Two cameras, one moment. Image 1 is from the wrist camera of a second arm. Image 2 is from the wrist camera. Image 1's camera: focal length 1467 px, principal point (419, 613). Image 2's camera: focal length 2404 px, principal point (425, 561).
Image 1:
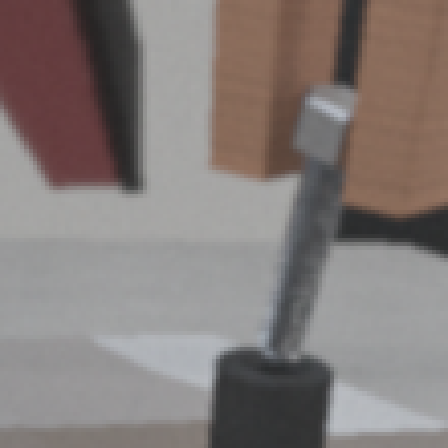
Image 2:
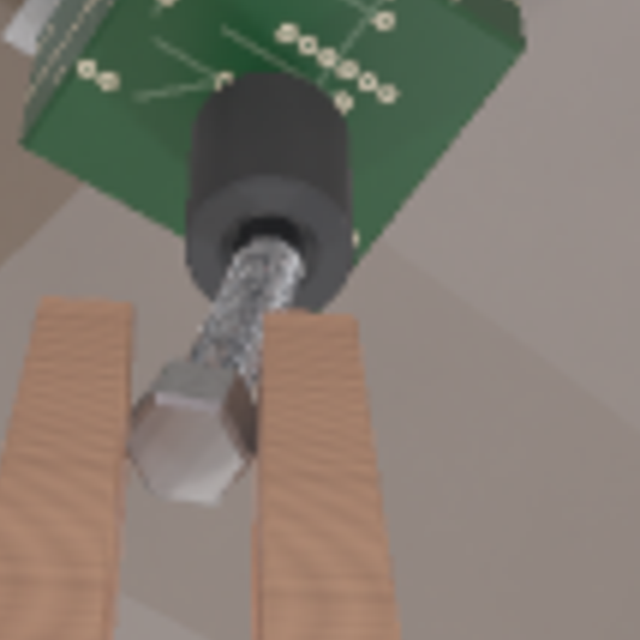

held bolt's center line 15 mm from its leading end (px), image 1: (313, 218)
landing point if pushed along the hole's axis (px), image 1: (275, 364)
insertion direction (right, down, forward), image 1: [-0.15, 0.88, 0.45]
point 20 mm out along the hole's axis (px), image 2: (268, 410)
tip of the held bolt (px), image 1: (277, 349)
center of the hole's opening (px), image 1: (275, 364)
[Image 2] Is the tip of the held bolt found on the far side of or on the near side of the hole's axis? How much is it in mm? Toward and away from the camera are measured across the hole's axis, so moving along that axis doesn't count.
0.0 mm
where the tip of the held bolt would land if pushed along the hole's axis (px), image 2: (269, 254)
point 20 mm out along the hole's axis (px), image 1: (296, 173)
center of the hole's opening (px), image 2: (269, 254)
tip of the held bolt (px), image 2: (269, 265)
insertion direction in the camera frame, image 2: [-0.05, -0.62, 0.78]
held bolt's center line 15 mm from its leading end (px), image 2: (225, 363)
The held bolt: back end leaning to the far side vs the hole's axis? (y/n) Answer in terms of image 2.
no
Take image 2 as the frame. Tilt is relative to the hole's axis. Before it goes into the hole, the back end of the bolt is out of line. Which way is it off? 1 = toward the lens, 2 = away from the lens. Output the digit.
1
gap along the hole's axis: 1.6 mm
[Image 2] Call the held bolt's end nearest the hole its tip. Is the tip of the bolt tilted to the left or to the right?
The tip is tilted to the right.
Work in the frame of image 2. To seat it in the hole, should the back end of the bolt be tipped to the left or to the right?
right
